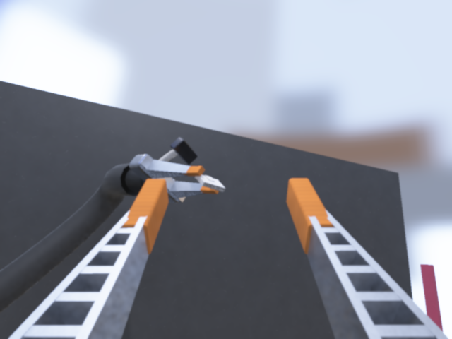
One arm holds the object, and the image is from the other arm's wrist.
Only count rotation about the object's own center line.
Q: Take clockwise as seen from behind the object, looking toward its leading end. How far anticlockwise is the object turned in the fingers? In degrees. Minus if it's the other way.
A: -26
